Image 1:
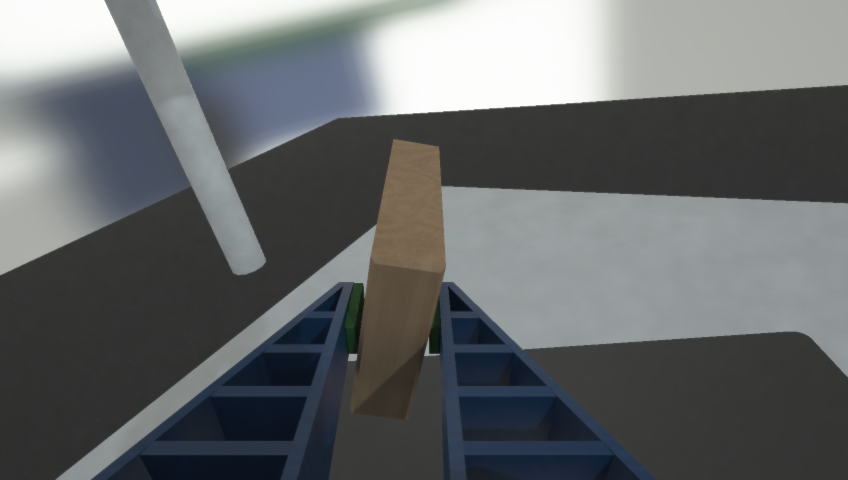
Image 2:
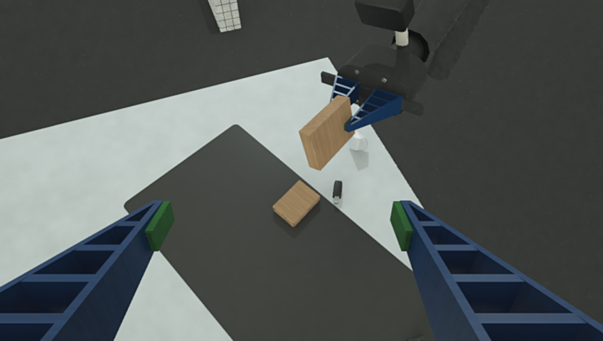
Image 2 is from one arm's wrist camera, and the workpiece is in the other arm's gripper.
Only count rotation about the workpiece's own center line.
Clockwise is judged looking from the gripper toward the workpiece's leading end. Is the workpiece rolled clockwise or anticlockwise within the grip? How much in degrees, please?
9.9° clockwise

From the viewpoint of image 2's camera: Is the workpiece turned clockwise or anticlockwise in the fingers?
anticlockwise

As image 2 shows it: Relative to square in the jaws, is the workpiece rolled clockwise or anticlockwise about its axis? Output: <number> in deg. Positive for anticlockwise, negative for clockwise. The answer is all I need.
9.9
